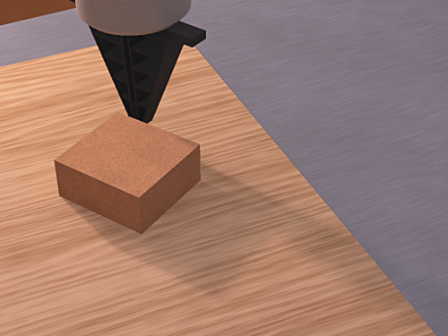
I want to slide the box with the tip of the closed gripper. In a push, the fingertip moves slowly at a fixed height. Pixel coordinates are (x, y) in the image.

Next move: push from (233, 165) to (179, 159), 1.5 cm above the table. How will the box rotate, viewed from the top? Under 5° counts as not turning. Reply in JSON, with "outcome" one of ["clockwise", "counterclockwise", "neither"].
{"outcome": "counterclockwise"}
